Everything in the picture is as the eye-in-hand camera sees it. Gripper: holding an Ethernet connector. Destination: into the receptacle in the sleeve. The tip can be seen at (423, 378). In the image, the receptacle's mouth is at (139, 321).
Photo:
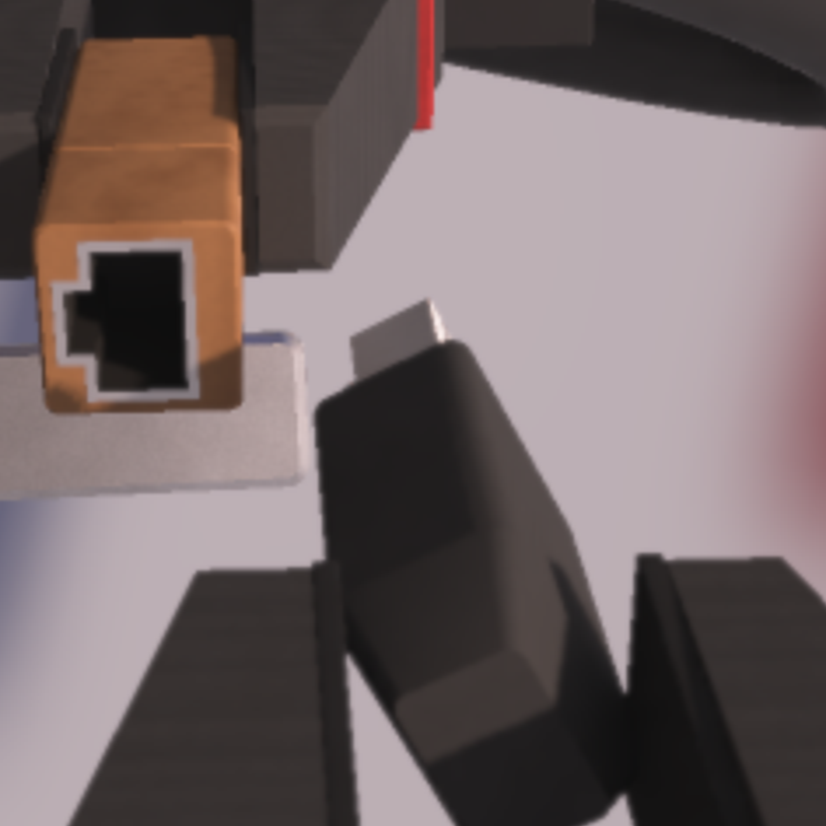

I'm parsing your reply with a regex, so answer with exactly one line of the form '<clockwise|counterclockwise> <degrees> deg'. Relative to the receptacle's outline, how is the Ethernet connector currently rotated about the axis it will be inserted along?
counterclockwise 27 deg
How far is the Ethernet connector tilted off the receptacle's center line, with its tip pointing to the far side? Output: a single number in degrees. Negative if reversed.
3
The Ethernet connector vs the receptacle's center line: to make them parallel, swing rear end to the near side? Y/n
no
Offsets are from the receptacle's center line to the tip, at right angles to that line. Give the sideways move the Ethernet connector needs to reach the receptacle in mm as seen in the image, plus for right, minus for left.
-22 mm
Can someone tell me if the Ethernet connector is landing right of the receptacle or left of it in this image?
It's landing right of it.
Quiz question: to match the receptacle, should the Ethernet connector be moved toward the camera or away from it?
Toward it
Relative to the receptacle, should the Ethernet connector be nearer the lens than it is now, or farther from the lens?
Nearer
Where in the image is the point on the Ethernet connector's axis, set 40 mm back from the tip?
(489, 691)
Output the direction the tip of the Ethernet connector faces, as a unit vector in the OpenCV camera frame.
[0.01, -0.35, 0.94]
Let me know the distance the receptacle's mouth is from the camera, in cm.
14.8 cm
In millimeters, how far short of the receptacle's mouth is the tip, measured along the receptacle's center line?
6 mm
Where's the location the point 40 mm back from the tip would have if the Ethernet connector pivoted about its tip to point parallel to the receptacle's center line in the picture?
(489, 718)
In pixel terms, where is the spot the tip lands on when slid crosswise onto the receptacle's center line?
(135, 360)
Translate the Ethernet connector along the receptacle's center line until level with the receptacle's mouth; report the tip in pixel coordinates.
(416, 339)
